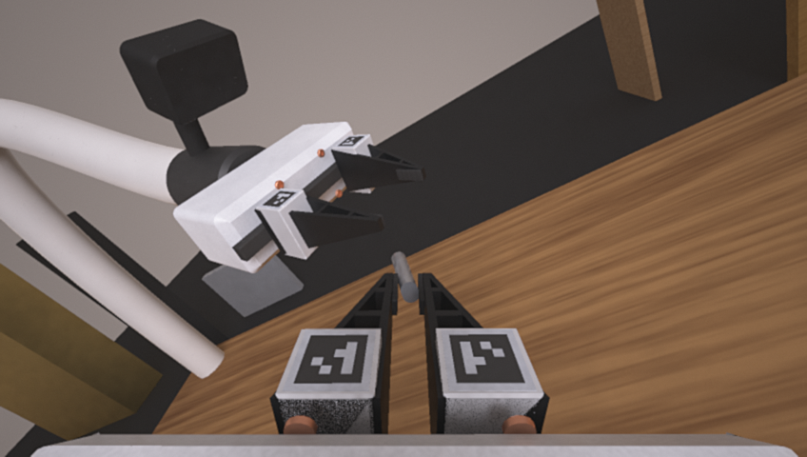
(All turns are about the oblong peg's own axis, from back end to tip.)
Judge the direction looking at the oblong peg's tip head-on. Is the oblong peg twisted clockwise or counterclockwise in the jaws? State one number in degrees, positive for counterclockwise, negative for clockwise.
-18

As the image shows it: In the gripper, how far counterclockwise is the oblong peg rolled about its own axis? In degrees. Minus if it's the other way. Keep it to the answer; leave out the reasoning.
+18

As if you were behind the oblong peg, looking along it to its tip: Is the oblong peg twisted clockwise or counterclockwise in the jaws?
counterclockwise

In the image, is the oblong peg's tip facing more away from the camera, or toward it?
away
